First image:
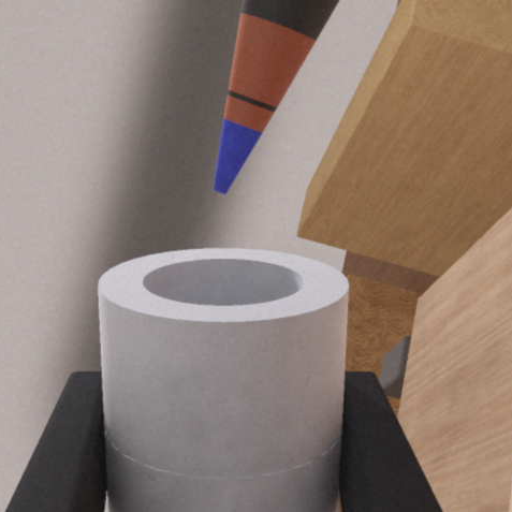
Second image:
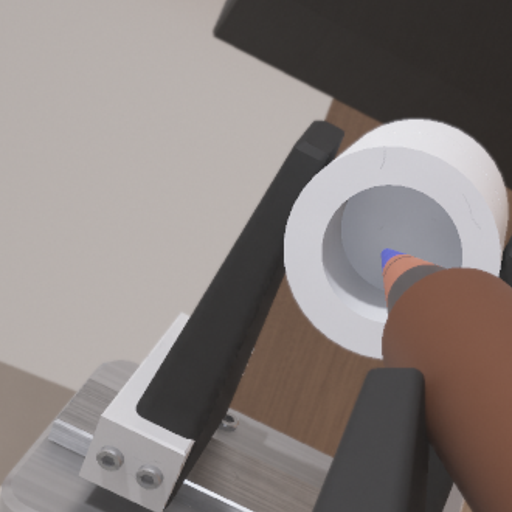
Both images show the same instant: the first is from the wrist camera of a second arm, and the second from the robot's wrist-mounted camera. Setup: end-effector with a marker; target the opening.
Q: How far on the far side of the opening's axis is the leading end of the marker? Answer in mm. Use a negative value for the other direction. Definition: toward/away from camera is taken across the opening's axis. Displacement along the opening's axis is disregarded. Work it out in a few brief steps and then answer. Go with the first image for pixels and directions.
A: The first image: leading end at (219,191), opening at (223,280)
The second image: leading end at (387,254), opening at (392,255)
Let g be the gap along the axis, d the offset away from the first image's camera, and s the offset to the right in the first image
s ≈ -0.5 mm
In the first image it looks 12.3 mm out along the axis: 0.96 g + 0.29 d = 12.3
In the second image it looks 0.3 mm out along the axis: 0.23 g - 0.97 d - 0.06 s = 0.3
Solving: g = 12.0 mm, d = 2.6 mm
Answer: 2.6
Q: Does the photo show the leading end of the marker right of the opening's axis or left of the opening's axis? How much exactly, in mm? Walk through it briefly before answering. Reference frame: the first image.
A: Leading end at (219,191), opening at (223,280)
Gap along the axis ≈ 12.1 mm
Pushed straight in, it lands at (219,275)
Its miss has a component of 3.7 px left
Scale that way ≈ 7.04 px/mm
Offset = 3.7 / 7.04 = 0.5 mm
Answer: left, 0.5 mm
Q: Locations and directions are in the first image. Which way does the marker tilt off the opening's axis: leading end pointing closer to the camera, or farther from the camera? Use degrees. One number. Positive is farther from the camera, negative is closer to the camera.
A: -4
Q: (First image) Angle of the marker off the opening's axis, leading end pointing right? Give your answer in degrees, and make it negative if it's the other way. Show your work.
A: Leading end at (219,191)
20 mm back along its center line: (270,50)
If it were straight, that would be at (219,41)
The difference has a component of 50.8 px right
At about 7.53 px/mm, that's 50.8 / 7.53 = 6.7 mm
Its tail end leans asin(6.7 / 20) = 20° that way, so its leading end points left
Answer: -20
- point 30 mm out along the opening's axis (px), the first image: (223,59)
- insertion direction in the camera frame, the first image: [0.00, 0.95, 0.32]
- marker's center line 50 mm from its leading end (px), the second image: (482,373)
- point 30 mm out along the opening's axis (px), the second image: (367,298)
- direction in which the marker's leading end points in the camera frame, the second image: [-0.31, -0.31, 0.90]
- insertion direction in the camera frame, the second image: [0.02, -0.24, 0.97]
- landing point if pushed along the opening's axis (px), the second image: (396,239)
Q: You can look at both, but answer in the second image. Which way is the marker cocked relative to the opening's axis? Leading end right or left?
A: left
